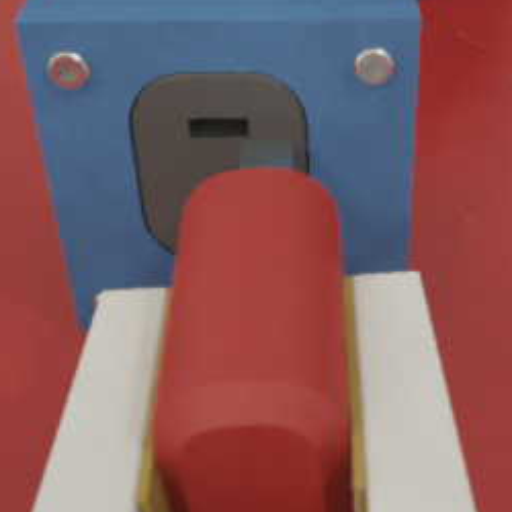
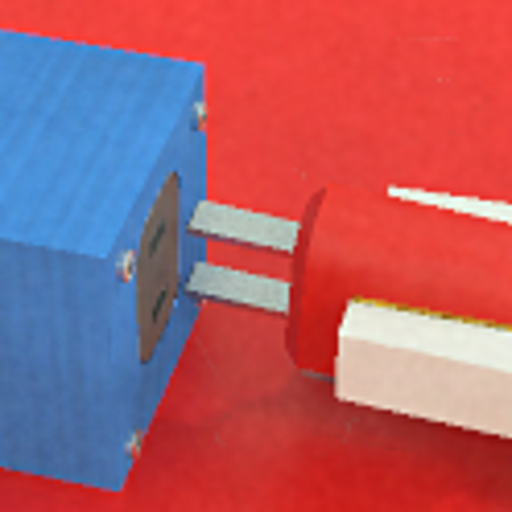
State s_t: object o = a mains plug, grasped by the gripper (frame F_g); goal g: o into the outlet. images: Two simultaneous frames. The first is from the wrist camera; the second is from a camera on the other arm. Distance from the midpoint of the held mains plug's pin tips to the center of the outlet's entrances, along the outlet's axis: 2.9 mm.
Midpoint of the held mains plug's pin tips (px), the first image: (273, 186)
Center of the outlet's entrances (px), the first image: (222, 172)
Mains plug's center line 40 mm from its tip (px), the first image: (264, 422)
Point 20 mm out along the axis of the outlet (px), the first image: (212, 263)
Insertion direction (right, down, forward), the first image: [-0.05, -0.63, 0.77]
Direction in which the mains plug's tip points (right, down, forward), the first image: [-0.04, -0.68, 0.73]
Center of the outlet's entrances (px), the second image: (159, 269)
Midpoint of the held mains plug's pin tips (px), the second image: (190, 247)
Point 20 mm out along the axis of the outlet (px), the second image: (290, 293)
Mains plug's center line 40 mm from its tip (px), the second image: (449, 308)
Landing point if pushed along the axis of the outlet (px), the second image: (172, 244)
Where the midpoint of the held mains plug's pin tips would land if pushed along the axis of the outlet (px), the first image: (273, 174)

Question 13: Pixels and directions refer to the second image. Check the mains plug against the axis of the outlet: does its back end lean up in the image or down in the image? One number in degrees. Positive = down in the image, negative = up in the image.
3

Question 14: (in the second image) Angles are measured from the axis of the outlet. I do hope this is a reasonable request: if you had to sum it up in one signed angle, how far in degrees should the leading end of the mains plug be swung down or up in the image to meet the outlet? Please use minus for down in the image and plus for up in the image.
-3°

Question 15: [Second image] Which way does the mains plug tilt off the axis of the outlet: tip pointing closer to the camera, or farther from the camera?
Closer

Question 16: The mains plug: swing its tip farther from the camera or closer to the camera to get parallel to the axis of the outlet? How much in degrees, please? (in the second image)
Farther, 2°

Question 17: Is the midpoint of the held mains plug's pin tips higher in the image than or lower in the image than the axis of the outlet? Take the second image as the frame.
Higher

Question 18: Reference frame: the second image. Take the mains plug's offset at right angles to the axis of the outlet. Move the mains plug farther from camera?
No

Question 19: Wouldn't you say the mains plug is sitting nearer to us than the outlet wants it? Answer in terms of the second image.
No

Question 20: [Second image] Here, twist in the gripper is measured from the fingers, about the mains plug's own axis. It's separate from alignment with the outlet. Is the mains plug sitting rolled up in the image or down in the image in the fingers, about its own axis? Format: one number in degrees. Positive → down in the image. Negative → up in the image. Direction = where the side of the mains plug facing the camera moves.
0
